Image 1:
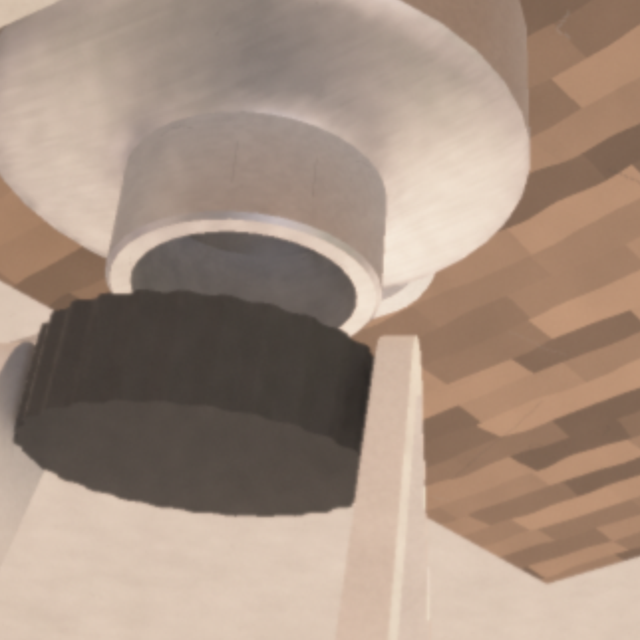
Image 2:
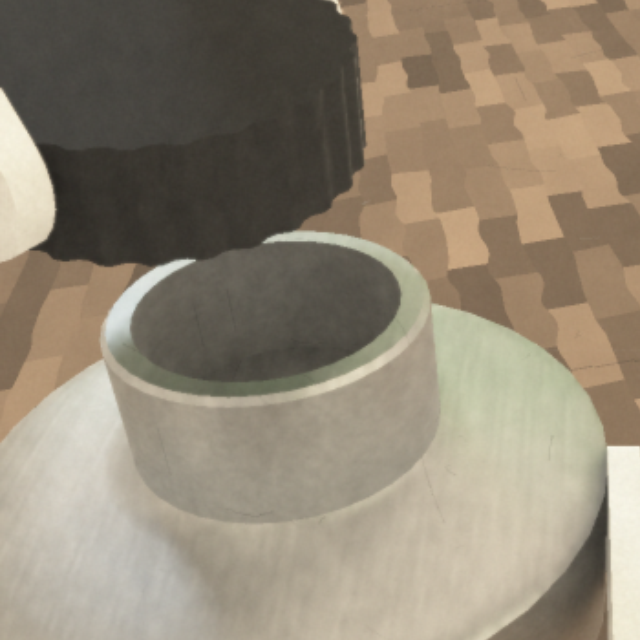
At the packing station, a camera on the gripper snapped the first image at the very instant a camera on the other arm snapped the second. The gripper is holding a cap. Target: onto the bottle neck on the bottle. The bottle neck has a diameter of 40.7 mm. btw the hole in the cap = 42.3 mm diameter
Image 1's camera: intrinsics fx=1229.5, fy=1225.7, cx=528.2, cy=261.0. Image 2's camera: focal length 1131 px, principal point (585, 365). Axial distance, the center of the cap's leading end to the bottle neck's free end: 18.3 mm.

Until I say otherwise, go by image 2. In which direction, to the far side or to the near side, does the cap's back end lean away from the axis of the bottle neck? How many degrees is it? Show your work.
Leading end at (172, 154)
10 mm back along its center line: (156, 77)
If it were straight, that would be at (154, 74)
The difference has a component of 3.4 px to the near side
At about 3.01 px/mm, that's 3.4 / 3.01 = 1.1 mm
Its back end leans asin(1.1 / 10) = 6° that way, so its leading end points to the far side
So: Near side, 6°
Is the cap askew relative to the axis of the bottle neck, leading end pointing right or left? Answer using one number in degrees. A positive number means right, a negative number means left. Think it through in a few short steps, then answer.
Leading end at (172, 154)
10 mm back along its center line: (156, 77)
If it were straight, that would be at (154, 74)
The difference has a component of 1.1 px right
At about 9.13 px/mm, that's 1.1 / 9.13 = 0.1 mm
Its back end leans asin(0.1 / 10) = 1° that way, so its leading end points left
So: -1
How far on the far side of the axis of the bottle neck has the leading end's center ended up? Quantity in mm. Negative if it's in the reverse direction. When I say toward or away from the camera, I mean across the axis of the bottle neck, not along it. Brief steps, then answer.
Image 2: leading end at (172, 154), bottle neck at (268, 304)
Image 1: leading end at (219, 366), bottle neck at (245, 293)
Let g be the gap along the axis, d the offset away from image 2's camera, and s the offset to the right in image 2
s ≈ -7.5 mm
In image 2 it looks 19.8 mm out along the axis: 0.86 g + 0.51 d + 0.01 s = 19.8
In image 1 it looks 10.1 mm out along the axis: 0.86 g - 0.44 d + 0.26 s = 10.1
Solving: g = 18.2 mm, d = 8.2 mm
So: 8.2
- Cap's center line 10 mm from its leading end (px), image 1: (206, 436)
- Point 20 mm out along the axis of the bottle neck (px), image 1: (230, 414)
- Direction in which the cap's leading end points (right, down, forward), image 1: [0.05, -0.88, 0.47]
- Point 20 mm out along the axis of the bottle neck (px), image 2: (240, 159)
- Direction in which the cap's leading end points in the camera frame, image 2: [-0.05, 0.75, 0.66]
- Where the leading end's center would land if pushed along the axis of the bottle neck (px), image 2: (202, 283)
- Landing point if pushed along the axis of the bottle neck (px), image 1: (234, 253)
